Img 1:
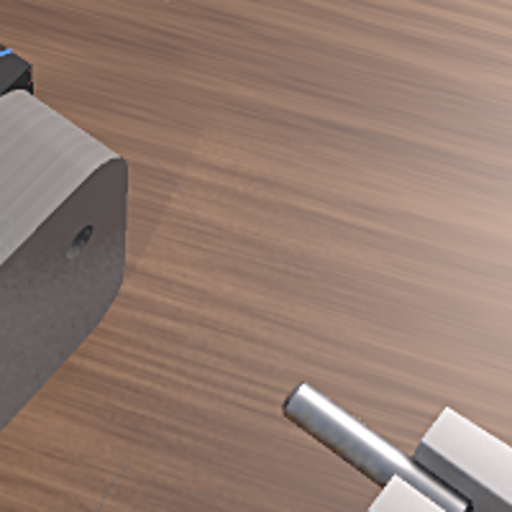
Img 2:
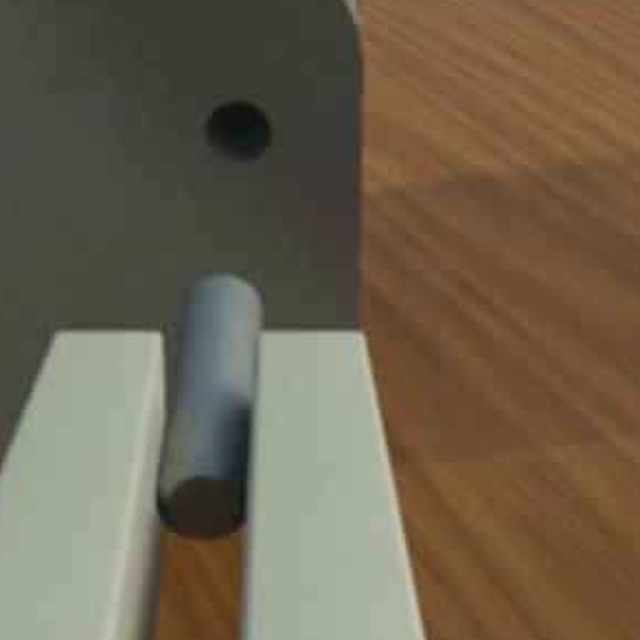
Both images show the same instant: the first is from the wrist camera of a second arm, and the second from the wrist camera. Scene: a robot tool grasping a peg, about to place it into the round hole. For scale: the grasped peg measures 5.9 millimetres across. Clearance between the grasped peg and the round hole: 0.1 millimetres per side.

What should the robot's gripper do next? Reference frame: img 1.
It's lined up and straight, so push it straight in.
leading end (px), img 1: (290, 395)
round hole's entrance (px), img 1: (80, 241)
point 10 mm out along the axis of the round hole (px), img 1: (131, 279)
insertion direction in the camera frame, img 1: [-0.76, -0.54, 0.35]
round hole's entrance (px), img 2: (238, 133)
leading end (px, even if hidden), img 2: (222, 307)
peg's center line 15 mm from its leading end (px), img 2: (213, 400)
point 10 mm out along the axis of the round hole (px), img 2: (234, 170)
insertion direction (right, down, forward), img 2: [0.00, -0.47, 0.88]
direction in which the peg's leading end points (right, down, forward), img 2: [0.00, -0.47, 0.88]
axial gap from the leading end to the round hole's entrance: 39.2 mm
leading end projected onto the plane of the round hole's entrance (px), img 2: (238, 134)
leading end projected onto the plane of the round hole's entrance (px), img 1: (80, 241)
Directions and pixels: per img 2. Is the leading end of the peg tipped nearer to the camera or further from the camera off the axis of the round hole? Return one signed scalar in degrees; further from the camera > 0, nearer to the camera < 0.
0
